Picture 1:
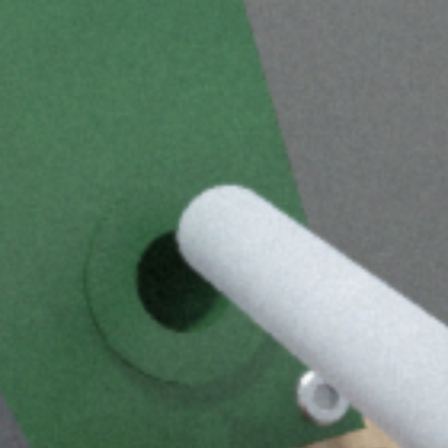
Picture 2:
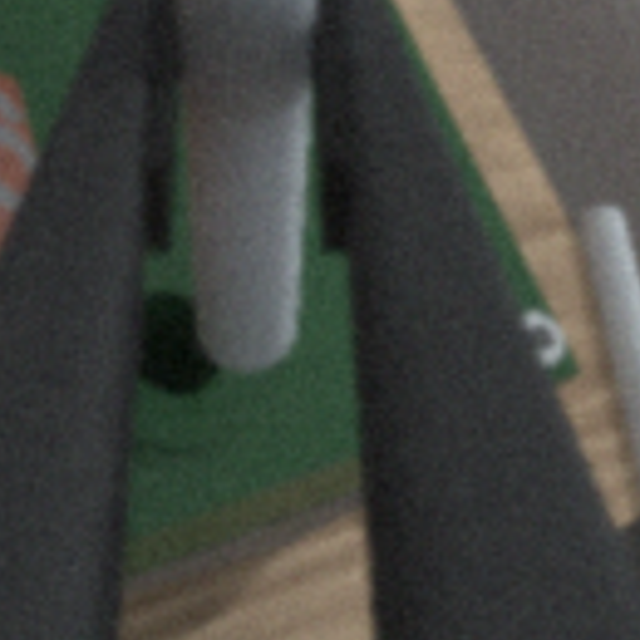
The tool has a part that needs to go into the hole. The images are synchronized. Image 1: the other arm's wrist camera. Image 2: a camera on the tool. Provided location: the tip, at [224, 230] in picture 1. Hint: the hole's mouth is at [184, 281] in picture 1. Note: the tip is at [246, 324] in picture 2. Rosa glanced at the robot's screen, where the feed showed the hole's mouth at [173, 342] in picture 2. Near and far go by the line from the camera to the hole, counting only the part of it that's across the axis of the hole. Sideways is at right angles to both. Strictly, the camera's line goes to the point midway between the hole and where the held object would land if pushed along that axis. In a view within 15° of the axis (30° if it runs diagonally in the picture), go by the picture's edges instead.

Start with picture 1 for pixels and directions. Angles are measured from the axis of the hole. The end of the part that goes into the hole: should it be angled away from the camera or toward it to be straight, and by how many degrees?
Toward the camera, 9°

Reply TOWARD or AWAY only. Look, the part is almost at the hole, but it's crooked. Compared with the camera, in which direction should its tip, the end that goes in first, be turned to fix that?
TOWARD

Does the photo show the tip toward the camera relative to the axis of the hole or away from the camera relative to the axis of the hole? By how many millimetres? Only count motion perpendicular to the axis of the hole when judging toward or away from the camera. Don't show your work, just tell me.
away, 2.1 mm

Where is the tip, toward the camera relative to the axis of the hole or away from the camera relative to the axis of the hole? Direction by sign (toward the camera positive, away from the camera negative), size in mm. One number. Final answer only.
-2.1

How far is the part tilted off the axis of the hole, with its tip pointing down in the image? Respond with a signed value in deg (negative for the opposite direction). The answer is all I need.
-22

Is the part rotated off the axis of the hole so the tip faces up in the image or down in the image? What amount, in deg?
up, 22°

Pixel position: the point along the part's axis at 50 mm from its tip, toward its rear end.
[440, 398]

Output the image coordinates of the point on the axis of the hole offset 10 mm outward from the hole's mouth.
[224, 275]

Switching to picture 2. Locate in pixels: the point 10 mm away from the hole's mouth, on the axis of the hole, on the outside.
[207, 309]

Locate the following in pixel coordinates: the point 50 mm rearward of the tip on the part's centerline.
[246, 89]

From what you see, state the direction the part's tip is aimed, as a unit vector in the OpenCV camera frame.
[0.00, 0.54, 0.84]

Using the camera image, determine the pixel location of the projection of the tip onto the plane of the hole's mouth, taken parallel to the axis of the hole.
[217, 351]

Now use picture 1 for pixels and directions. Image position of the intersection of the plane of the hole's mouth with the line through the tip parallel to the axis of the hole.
[191, 237]
